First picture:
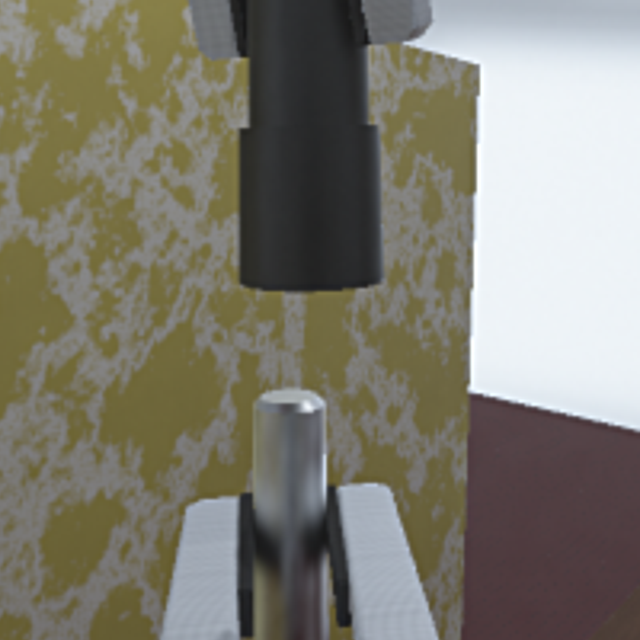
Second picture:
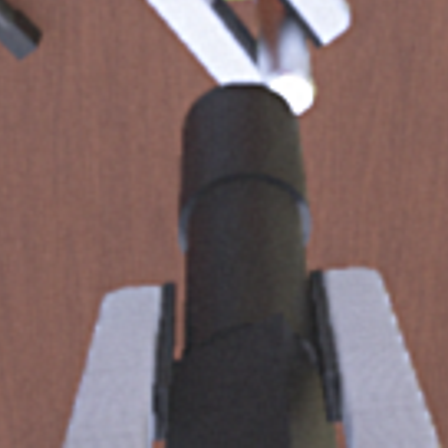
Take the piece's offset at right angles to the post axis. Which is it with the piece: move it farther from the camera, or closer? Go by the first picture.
Move it farther from the camera, 10.2 mm.

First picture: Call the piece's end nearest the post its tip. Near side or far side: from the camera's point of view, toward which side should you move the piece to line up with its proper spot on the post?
Far side

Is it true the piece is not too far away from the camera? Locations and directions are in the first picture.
Yes

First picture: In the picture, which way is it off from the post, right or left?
right

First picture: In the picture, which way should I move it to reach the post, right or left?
left

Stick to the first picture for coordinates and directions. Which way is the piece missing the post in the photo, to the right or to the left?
It's missing it to the right.
